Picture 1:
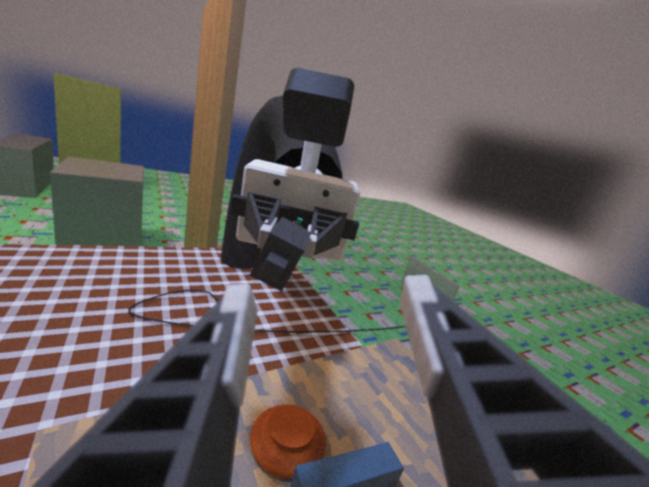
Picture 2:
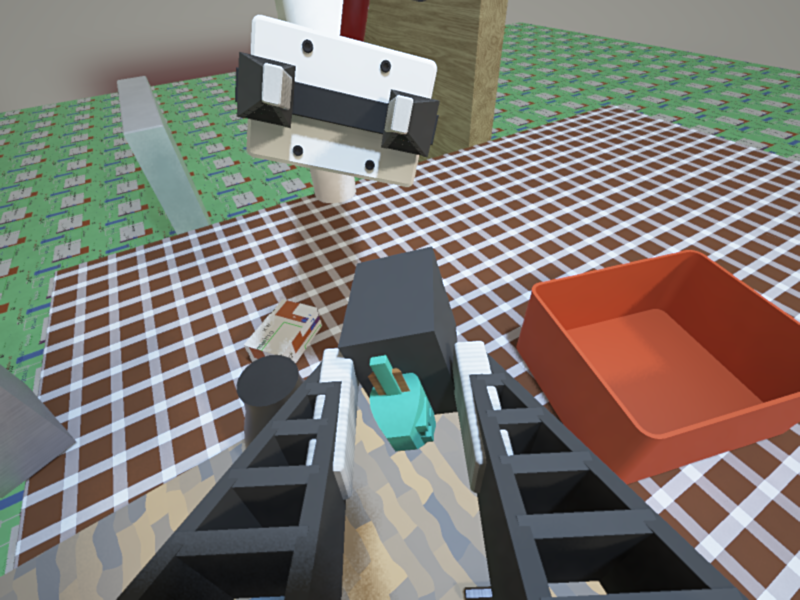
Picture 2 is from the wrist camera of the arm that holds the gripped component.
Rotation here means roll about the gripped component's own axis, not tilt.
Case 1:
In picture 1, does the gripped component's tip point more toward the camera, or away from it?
Toward
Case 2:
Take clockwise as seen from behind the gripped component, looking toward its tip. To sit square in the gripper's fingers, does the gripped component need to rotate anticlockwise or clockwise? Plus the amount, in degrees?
Clockwise, 15 degrees
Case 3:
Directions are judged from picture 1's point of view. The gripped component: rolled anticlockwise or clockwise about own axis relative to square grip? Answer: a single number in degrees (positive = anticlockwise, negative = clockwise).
-15
